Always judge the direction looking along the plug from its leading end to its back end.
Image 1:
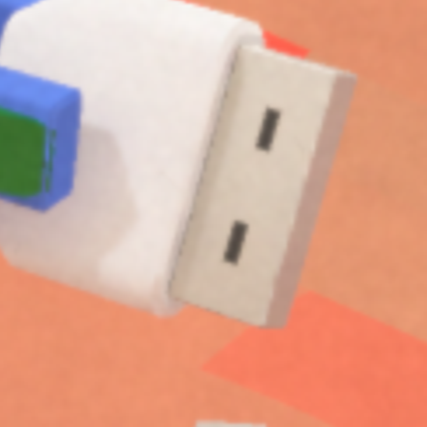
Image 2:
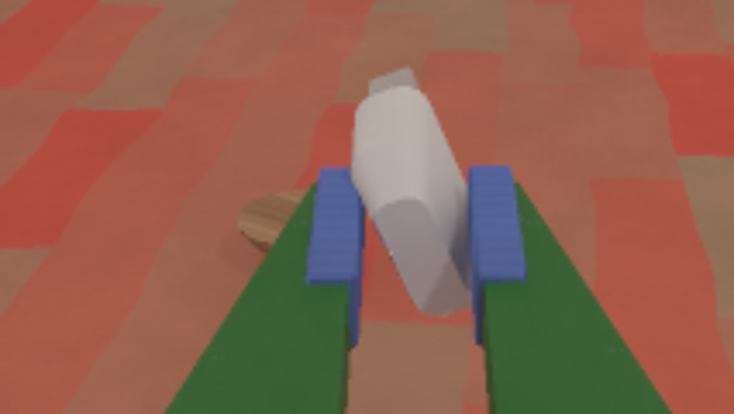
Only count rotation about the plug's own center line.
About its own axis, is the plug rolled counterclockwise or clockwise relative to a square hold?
Clockwise

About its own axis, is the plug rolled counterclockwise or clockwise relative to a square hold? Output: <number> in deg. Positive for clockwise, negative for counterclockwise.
22
